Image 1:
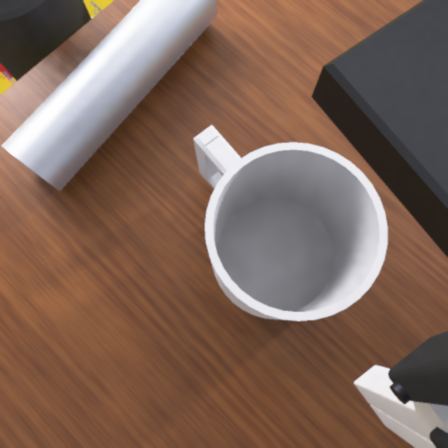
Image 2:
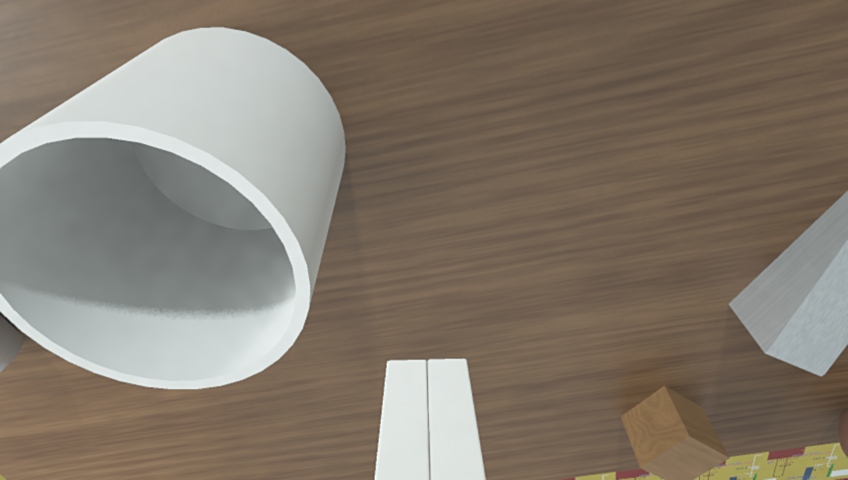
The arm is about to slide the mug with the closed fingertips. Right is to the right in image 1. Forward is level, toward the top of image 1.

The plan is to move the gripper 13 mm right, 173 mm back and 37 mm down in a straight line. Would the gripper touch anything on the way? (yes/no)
no
